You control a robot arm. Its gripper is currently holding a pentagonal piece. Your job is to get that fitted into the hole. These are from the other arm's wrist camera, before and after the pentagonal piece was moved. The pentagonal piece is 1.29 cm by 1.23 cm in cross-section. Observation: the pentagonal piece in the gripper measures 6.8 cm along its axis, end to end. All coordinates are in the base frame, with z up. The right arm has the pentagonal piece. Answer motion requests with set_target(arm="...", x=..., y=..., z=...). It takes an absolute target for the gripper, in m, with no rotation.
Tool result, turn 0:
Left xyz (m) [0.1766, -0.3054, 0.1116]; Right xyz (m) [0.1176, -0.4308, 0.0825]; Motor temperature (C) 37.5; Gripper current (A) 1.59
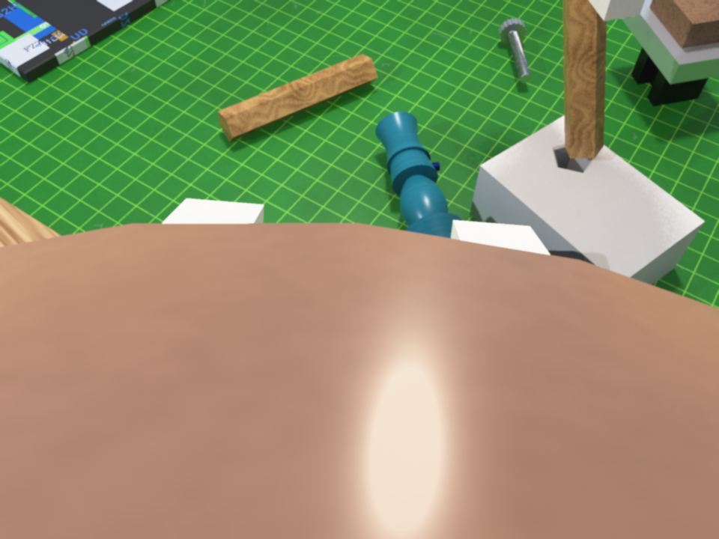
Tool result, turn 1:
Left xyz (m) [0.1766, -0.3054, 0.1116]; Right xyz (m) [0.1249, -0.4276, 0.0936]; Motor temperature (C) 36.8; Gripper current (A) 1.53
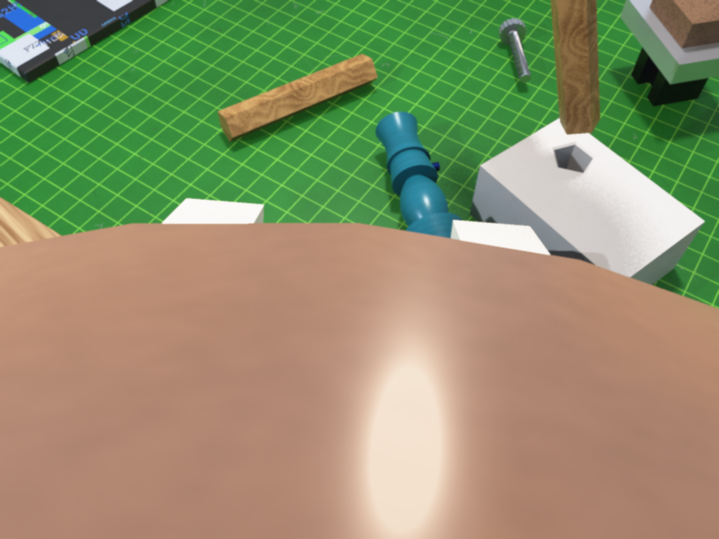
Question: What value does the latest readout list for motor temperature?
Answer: 36.8 C
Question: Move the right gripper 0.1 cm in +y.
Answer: set_target(arm="right", x=0.1249, y=-0.4266, z=0.0936)
